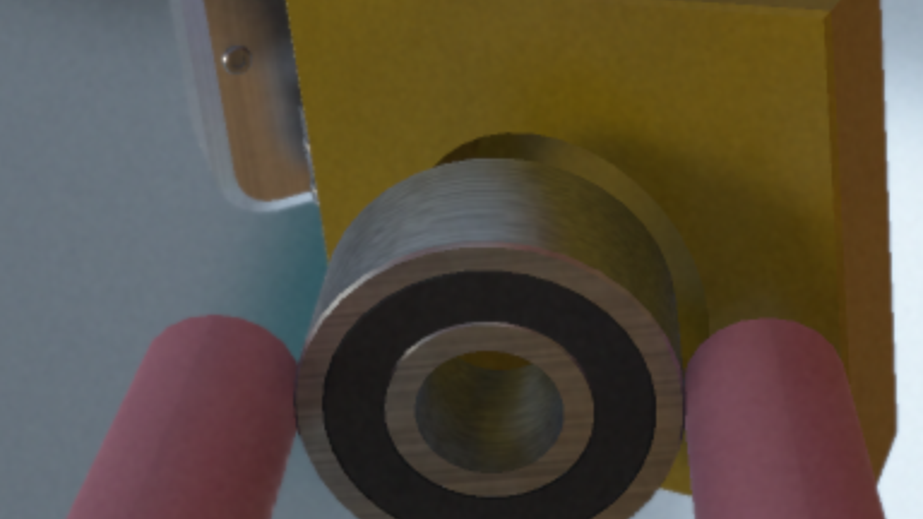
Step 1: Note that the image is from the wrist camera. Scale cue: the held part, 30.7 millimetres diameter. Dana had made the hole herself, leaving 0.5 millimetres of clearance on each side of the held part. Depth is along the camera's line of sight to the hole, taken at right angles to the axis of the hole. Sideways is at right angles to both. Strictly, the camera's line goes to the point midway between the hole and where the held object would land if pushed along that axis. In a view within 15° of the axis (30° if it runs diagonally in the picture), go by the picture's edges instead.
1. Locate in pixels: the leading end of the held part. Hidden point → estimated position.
(499, 314)

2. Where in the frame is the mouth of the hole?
(550, 288)

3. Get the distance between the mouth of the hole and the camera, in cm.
13.1 cm

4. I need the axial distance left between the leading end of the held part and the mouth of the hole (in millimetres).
10

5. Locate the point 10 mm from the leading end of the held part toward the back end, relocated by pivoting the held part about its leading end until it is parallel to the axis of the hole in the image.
(438, 381)

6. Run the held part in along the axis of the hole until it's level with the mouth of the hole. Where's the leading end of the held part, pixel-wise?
(551, 256)

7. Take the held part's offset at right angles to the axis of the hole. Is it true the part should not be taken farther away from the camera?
No

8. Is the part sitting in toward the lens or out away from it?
in

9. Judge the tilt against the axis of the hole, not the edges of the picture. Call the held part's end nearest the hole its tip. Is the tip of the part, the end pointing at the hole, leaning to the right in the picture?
No

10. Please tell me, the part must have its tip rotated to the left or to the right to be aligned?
To the right.
